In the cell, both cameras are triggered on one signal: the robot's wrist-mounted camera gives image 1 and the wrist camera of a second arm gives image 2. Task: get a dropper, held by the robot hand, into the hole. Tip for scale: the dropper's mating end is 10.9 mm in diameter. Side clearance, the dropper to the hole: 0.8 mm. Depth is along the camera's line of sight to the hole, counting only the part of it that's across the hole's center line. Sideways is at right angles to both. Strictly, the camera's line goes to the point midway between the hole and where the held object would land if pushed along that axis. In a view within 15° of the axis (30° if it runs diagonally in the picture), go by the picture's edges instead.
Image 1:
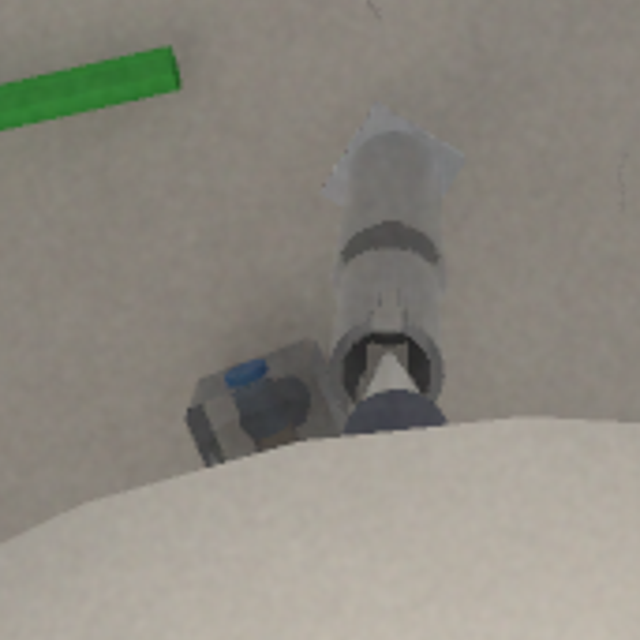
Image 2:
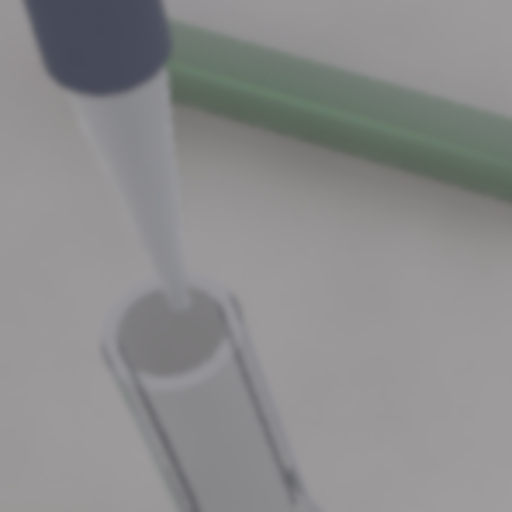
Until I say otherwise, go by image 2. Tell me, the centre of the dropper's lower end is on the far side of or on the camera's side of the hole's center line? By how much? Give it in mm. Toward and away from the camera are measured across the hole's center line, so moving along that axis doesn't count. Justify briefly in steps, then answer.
Image 2: tip at (180, 303), hole at (171, 330)
Image 1: tip at (388, 361), hole at (386, 373)
Let g be the gap along the axis, d the offset away from image 2's camera, and s the offset to the right in image 2
s ≈ 2.1 mm
In image 2 it looks 2.5 mm out along the axis: 0.6 g + 0.8 d = 2.5
In image 1 it looks -1.7 mm out along the axis: 0.29 g - 0.62 d - 0.72 s = -1.7
Solving: g = 2.3 mm, d = 1.4 mm
Answer: far side, 1.4 mm

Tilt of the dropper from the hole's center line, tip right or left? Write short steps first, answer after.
Tip at (180, 303)
30 mm back along its center line: (130, 128)
If it were straight, that would be at (112, 138)
The difference has a component of 20.3 px right
At about 9.87 px/mm, that's 20.3 / 9.87 = 2.1 mm
Its back end leans asin(2.1 / 30) = 4° that way, so its tip points left
Answer: left

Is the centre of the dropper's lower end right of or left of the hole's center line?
right
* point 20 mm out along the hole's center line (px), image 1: (384, 418)
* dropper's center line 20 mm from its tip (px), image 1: (392, 396)
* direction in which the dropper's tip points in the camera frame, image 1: [0.01, -0.21, 0.98]
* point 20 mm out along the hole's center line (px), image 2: (127, 226)
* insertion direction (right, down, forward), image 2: [0.03, 0.50, 0.86]
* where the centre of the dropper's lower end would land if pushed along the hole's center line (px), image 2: (184, 314)
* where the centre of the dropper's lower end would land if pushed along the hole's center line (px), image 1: (388, 356)
